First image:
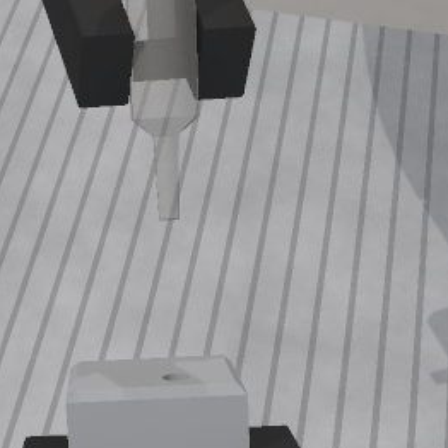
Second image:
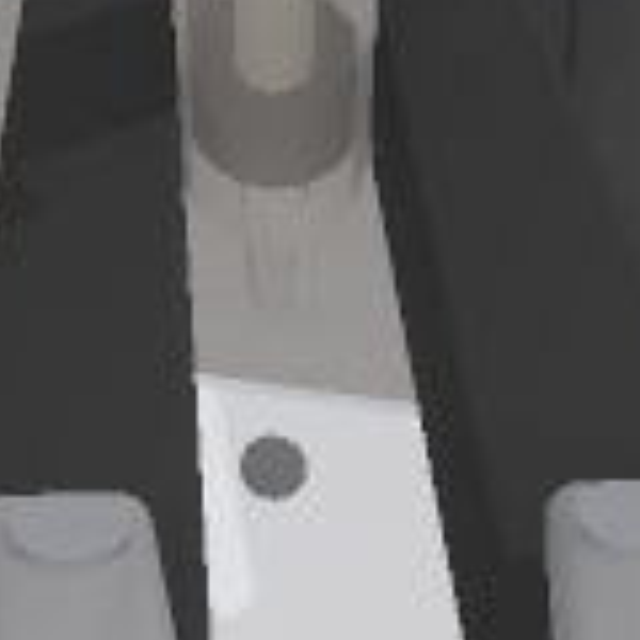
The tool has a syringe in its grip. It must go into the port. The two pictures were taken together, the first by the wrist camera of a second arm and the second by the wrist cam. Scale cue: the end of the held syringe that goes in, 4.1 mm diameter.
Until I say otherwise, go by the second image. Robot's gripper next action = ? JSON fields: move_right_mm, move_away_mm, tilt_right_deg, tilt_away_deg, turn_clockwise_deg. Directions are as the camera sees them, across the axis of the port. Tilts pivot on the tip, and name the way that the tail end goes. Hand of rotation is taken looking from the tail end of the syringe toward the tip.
{"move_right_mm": 0.0, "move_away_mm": 0.0, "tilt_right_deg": 0, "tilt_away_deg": 0, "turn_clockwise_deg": 0}
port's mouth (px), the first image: [175, 377]
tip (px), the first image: [169, 219]
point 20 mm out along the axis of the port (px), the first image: [171, 260]
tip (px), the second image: [273, 291]
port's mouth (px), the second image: [273, 467]
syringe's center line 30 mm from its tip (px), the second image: [274, 44]
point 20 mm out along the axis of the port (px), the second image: [273, 339]
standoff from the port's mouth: 26.9 mm
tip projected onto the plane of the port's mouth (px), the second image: [273, 467]
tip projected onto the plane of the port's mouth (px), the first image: [175, 377]
